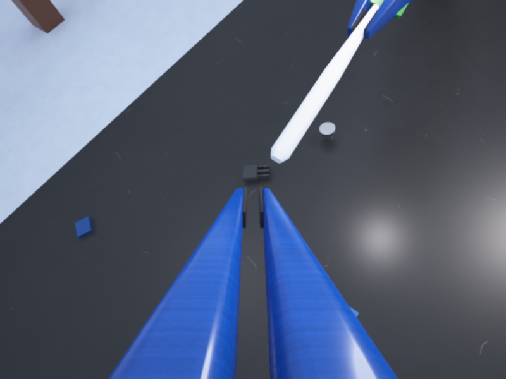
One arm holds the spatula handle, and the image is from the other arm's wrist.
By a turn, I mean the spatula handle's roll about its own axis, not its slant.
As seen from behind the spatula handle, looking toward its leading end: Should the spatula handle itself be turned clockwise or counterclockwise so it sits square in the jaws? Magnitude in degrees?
Clockwise, 21°
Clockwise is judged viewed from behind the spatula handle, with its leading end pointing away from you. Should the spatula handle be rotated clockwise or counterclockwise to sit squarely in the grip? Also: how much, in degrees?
Clockwise, 21°
